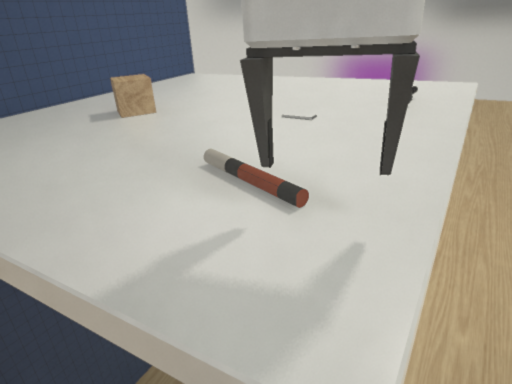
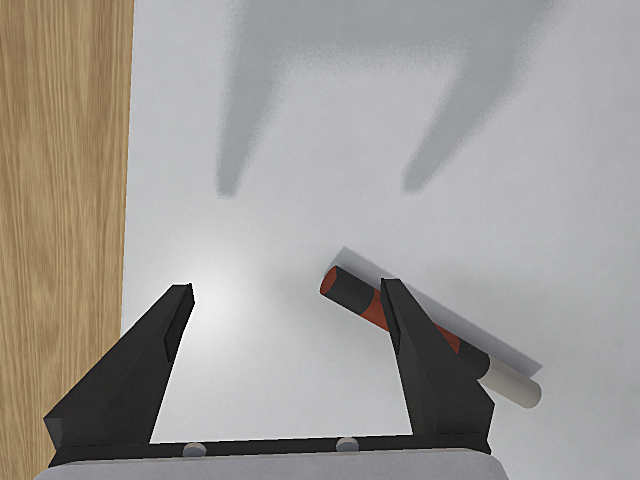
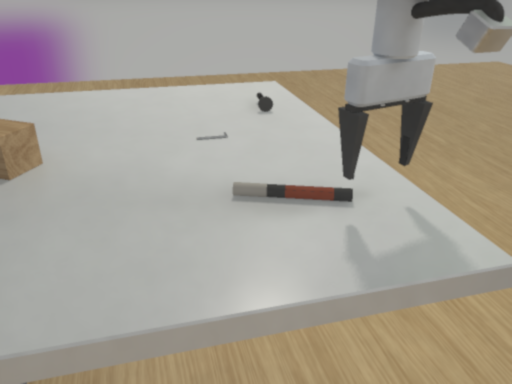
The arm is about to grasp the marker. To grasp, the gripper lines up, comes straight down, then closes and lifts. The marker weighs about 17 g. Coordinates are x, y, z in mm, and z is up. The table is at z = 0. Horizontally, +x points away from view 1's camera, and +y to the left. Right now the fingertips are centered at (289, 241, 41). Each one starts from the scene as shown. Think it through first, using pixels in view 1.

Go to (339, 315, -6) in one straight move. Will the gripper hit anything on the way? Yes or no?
Path of the gripper's tip: (323, 169) to (229, 200)
Height above the table: 41 mm to -6 mm
After 62 mm, a finger hits the marker at (307, 190).
Answer: Yes

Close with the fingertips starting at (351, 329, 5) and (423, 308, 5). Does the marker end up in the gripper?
Open fingertips: (215, 184) and (240, 155)
Their height above the table: 5 mm
Way in: clear.
The fingers overlap it by 11 mm from their tips.
Width at the pads: 25 mm
Once gripped, the pads press on it head-on.
Weight: about 17 g
Center of mass: (248, 173), 31 mm horizontally from the middle of where it's gripped
The pads can hold that.
Answer: Yes

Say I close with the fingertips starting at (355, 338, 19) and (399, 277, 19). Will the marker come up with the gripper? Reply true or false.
Open fingertips: (203, 169) and (269, 150)
Their height above the table: 19 mm
Way in: clear.
Between the pads: nothing. They close 2 mm short of it.
Answer: false
